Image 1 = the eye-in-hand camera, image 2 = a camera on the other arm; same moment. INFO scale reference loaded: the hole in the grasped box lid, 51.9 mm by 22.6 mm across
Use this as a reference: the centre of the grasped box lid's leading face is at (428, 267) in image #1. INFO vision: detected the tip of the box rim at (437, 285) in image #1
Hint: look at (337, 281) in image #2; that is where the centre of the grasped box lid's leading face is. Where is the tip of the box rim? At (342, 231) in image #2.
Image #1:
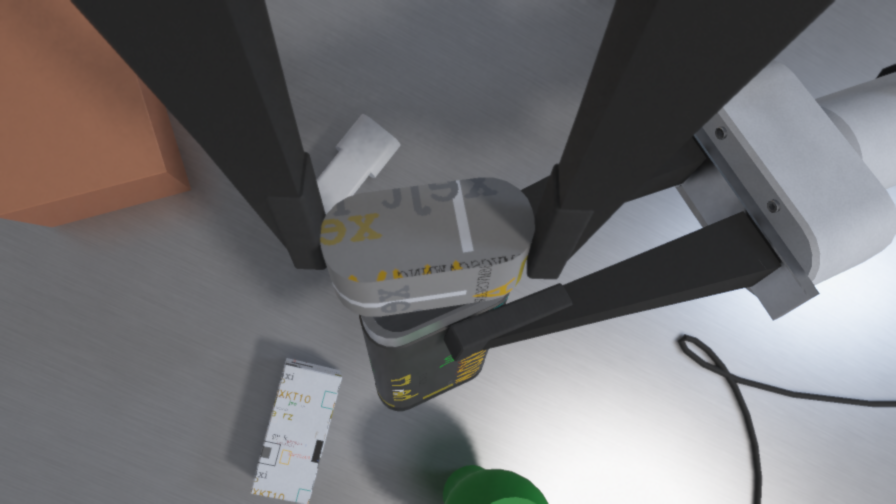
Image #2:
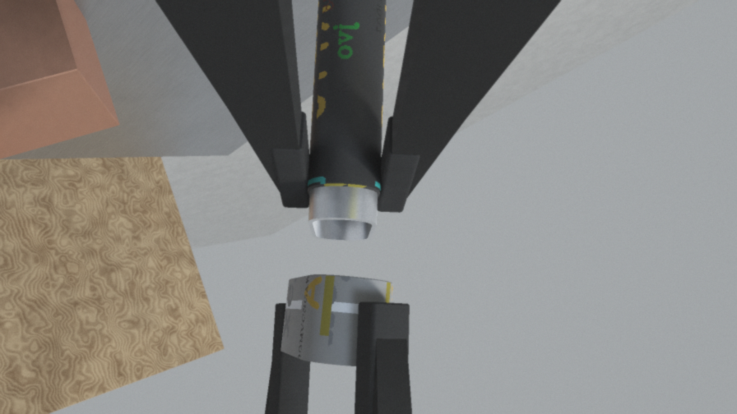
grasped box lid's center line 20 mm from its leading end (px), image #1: (428, 235)
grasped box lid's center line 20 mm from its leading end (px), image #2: (330, 343)
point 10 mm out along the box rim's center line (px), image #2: (340, 261)
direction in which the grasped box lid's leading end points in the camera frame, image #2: [0.09, -0.98, 0.19]
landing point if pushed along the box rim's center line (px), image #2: (339, 232)
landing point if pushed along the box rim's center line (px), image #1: (427, 286)
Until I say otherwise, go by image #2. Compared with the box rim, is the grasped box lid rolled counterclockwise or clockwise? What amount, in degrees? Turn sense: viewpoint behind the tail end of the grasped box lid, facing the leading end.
clockwise, 16.2°
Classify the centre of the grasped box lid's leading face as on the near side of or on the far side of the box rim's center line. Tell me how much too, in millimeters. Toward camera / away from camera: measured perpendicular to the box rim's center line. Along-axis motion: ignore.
far side, 2.9 mm
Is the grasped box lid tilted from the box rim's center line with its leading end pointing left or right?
right
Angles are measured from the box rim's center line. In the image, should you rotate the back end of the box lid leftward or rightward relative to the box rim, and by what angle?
Rightward, 3.0°
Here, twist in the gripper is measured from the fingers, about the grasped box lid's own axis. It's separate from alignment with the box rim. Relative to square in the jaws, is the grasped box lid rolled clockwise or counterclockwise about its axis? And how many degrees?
counterclockwise, 10.9°
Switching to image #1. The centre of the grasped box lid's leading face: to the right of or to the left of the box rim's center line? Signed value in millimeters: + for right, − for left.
-3.0
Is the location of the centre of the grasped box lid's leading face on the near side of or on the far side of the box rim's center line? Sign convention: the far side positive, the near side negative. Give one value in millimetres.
-0.6
